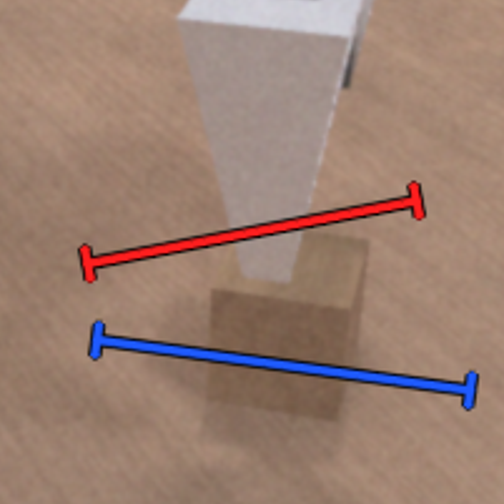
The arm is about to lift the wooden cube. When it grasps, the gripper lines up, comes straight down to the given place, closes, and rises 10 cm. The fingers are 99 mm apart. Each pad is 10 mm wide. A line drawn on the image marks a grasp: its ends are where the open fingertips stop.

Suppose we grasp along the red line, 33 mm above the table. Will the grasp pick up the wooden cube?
No
